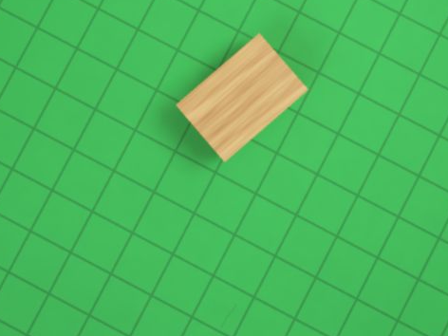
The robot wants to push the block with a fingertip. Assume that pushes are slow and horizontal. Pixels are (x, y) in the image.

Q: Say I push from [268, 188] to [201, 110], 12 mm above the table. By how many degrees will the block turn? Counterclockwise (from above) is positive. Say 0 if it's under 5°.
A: -54
